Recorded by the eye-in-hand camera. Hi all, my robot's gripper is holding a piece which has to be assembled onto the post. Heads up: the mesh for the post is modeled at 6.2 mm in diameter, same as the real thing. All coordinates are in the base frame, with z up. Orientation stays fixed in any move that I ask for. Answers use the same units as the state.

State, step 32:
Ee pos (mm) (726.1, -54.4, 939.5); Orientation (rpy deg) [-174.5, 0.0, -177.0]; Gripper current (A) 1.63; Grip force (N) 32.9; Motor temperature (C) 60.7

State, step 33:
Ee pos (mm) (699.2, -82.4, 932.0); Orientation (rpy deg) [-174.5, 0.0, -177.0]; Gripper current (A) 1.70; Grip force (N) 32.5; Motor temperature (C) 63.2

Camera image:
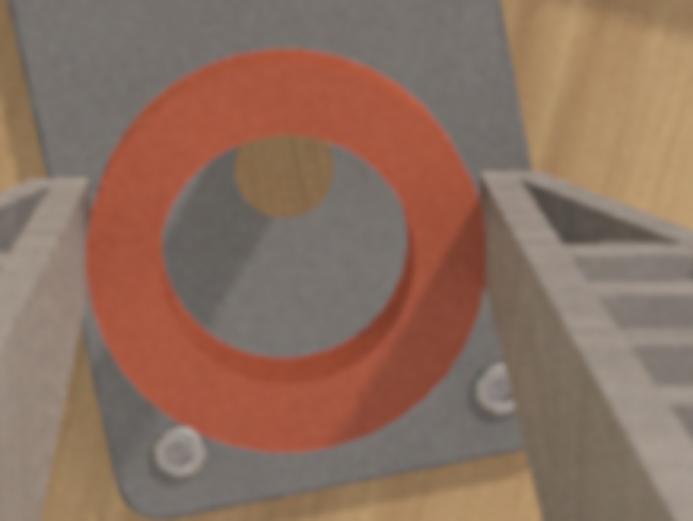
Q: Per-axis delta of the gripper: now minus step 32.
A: (-26.9, -28.0, -7.5)

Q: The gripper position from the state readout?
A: (699.2, -82.4, 932.0)

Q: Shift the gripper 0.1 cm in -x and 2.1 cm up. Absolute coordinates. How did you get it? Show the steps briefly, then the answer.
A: Now at (699.2, -82.4, 932.0)
Move by (-1.0, 0.0, 21.0)
x: 699.2 - 1.0 = 698.2
y: -82.4 + 0.0 = -82.4
z: 932.0 + 21.0 = 953.0
Answer: (698.2, -82.4, 953.0)
